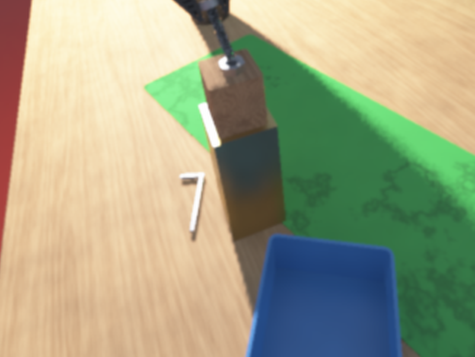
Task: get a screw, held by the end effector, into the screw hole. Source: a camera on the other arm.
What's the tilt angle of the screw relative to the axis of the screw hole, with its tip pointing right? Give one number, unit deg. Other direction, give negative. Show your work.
Tip at (231, 58)
30 mm back along its center line: (216, 22)
If it were straight, that would be at (225, 24)
The difference has a component of 9.2 px left
At about 1.38 px/mm, that's 9.2 / 1.38 = 6.7 mm
Its tail end leans asin(6.7 / 30) = 13° that way, so its tip points right
=> 13
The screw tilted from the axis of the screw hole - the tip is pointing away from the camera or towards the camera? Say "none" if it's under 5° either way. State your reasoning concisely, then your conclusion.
If it were straight, the screw would be seen about 57° from end-on
It's seen about 74° from end-on
Its tail end leans 74 - 57 = 17° away from the camera, so its tip points towards the camera
=> towards
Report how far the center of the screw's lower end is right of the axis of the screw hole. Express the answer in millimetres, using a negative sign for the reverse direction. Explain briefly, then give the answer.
Tip at (231, 58), screw hole at (231, 62)
Gap along the axis ≈ 3.4 mm
Pushed straight in, it lands at (231, 62)
Its miss has a component of 0.0 px right
Scale that way ≈ 1.31 px/mm
Offset = 0.0 / 1.31 = 0.0 mm
=> 0.0
